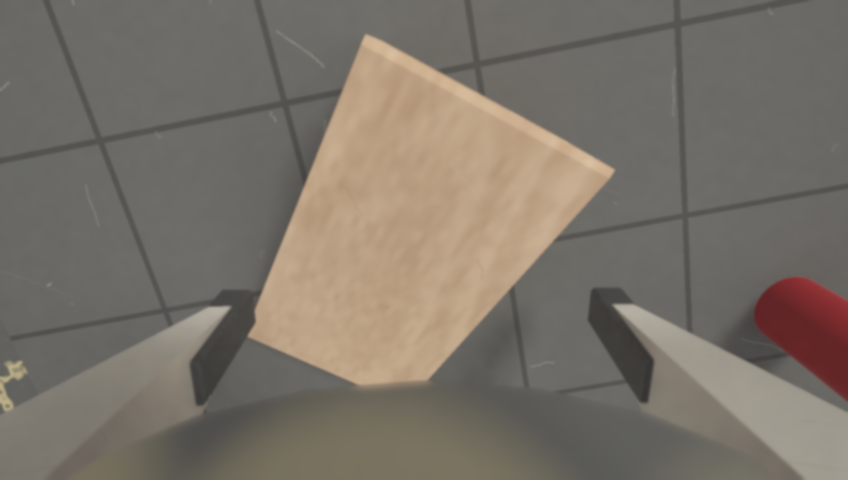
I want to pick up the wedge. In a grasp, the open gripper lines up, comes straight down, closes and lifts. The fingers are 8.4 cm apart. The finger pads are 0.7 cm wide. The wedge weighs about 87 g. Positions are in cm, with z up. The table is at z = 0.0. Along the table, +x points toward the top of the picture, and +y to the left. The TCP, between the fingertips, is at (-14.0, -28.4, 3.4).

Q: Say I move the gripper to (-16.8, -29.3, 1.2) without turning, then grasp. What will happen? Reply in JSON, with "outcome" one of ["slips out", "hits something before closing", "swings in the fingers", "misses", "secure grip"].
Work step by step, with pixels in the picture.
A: Open fingertips: (312, 356) and (585, 354)
Their height above the table: 1.2 cm
Way in: clear.
The fingers overlap it by 0.4 cm from their tips.
They meet a corner or a slope.
That's too steep for friction to hold.
Answer: {"outcome": "slips out"}
